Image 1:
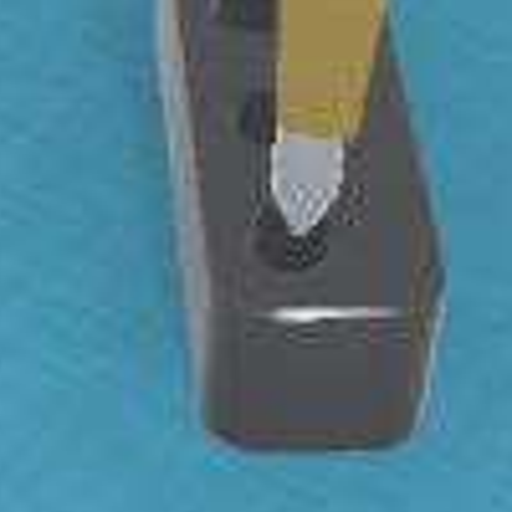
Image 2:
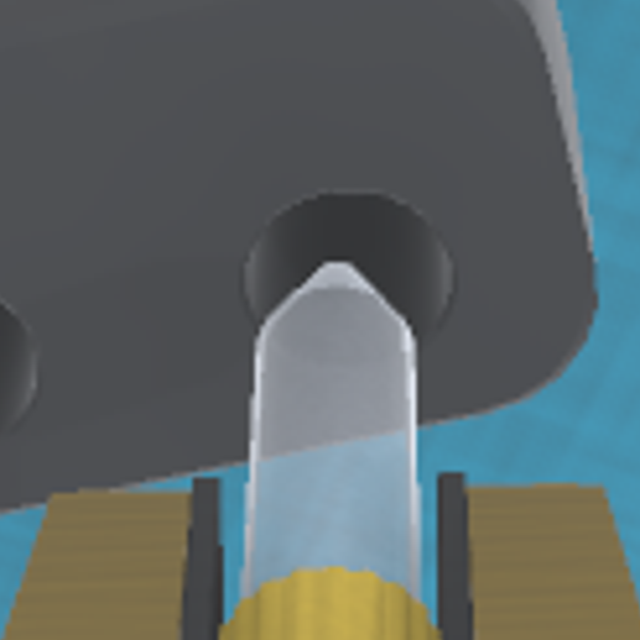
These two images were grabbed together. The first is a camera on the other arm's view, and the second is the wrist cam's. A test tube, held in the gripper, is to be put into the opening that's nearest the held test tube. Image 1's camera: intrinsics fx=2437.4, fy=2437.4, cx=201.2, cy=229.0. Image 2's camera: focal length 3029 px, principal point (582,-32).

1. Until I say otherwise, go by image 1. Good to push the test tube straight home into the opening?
Yes. It's lined up and straight, so push it straight in.
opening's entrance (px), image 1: (291,238)
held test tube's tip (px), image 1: (299,230)
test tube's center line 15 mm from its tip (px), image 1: (308,149)
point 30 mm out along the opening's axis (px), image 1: (309,72)
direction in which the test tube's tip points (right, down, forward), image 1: [-0.06, 0.73, 0.69]
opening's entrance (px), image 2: (348,283)
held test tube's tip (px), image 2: (336,278)
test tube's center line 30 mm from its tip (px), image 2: (331,589)
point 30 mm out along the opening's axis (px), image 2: (345,592)
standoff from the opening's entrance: 1.0 mm
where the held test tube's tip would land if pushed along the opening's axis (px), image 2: (337,268)
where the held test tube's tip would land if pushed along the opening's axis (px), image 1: (299,235)
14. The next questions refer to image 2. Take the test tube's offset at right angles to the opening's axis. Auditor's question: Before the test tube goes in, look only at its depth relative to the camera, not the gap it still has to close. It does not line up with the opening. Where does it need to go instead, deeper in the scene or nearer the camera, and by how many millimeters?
Deeper in the scene, 1.0 mm
